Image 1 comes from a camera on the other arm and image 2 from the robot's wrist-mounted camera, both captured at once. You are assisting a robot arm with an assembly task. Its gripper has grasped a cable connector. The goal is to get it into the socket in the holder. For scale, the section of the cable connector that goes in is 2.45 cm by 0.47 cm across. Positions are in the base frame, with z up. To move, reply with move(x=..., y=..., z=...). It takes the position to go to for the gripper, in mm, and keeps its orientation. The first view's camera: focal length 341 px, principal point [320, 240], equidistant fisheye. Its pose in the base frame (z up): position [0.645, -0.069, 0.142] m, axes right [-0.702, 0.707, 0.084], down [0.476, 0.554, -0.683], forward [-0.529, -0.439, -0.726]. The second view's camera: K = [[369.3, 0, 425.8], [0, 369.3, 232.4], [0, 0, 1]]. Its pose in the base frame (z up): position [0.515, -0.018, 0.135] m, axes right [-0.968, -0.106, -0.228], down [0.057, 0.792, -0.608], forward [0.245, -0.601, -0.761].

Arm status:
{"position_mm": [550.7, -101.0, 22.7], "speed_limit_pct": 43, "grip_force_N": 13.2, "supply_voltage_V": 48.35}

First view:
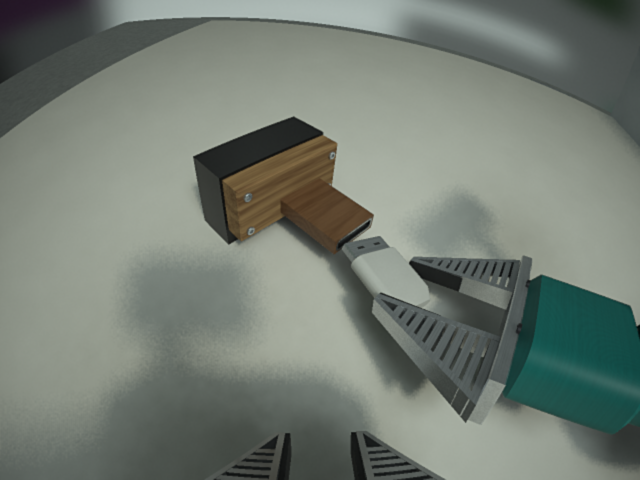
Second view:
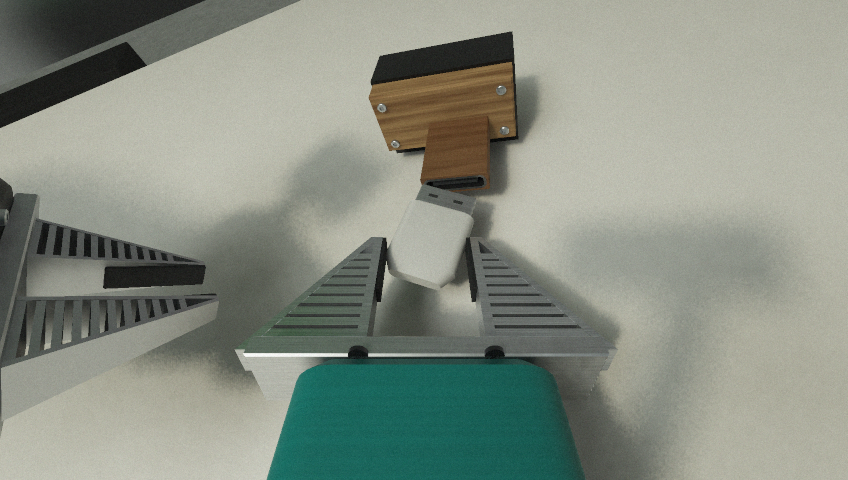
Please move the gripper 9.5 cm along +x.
move(x=645.7, y=-101.0, z=22.7)
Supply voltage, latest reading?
48.35 V
